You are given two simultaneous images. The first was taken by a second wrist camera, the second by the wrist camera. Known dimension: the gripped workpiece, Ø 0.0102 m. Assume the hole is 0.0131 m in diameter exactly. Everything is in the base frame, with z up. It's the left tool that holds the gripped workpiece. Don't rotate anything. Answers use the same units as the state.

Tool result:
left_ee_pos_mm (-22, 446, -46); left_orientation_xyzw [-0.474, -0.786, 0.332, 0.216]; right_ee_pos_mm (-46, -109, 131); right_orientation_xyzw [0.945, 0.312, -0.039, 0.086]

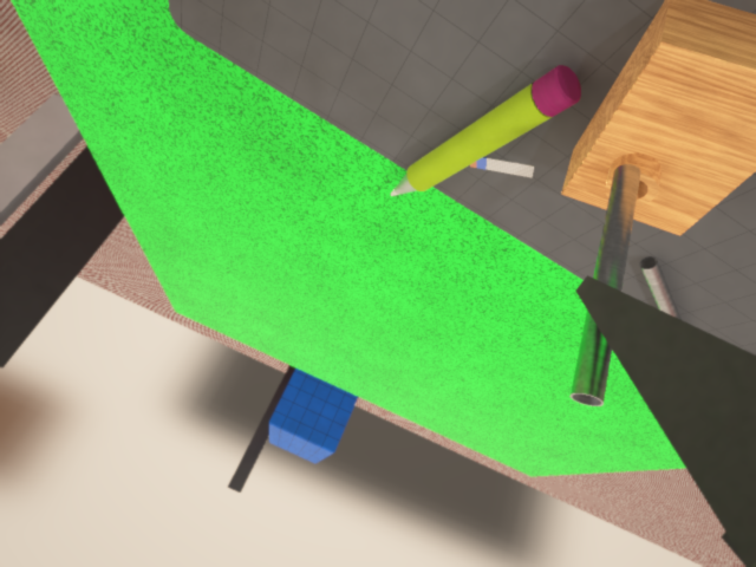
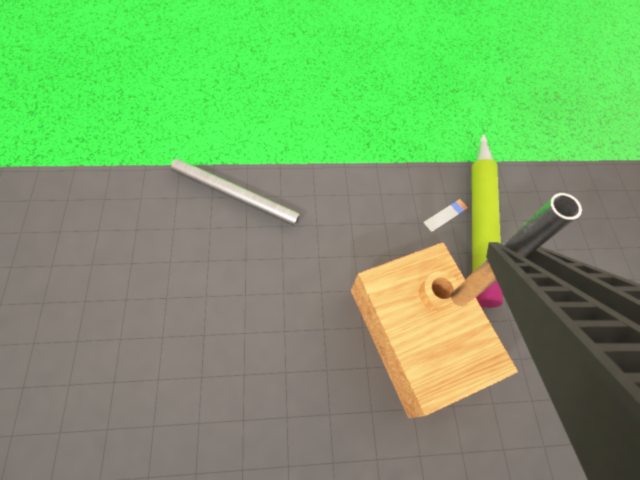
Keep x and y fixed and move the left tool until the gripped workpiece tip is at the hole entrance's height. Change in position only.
(0, 0, -1)
